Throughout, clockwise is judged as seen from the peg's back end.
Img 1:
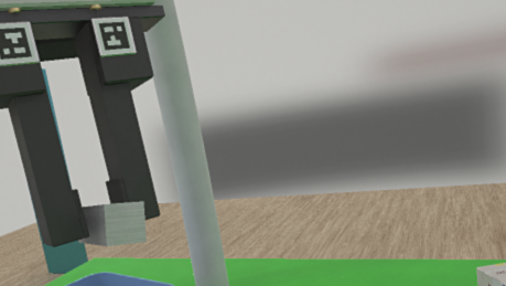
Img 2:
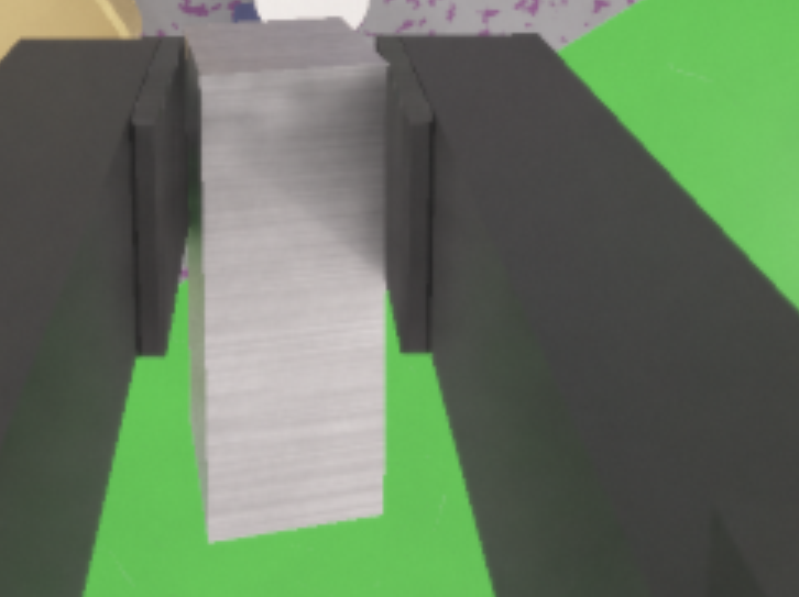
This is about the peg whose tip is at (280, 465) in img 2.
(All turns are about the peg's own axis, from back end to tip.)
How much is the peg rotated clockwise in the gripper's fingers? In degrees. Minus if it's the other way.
-11
